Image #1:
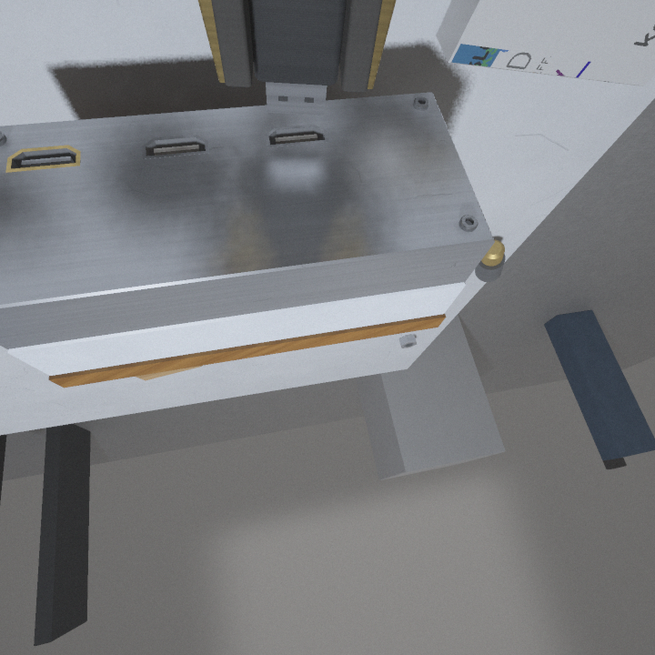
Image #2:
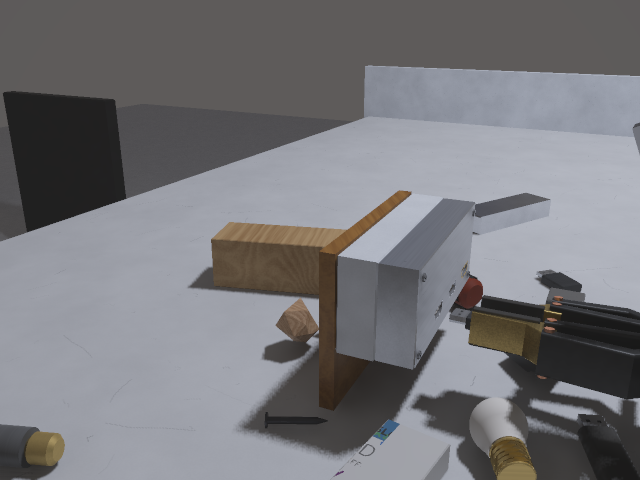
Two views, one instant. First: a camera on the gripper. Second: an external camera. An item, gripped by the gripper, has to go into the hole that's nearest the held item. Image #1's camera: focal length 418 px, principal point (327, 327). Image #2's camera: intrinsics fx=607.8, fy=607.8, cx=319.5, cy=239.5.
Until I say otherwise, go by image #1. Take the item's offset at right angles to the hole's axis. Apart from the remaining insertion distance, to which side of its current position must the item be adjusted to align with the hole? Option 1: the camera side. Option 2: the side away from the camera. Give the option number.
1

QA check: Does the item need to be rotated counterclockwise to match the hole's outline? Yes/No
Yes

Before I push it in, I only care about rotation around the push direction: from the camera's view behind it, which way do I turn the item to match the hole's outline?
Counterclockwise

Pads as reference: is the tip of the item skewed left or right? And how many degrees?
Left, 1 deg
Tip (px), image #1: (296, 108)
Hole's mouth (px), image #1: (296, 135)
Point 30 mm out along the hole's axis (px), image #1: (296, 12)
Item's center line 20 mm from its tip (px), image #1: (297, 23)
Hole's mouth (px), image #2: (438, 311)
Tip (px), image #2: (452, 315)
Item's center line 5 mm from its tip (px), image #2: (461, 317)
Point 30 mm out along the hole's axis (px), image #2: (495, 322)
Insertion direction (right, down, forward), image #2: [-0.90, -0.15, 0.40]
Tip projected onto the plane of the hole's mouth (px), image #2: (438, 312)
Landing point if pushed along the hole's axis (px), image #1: (296, 133)
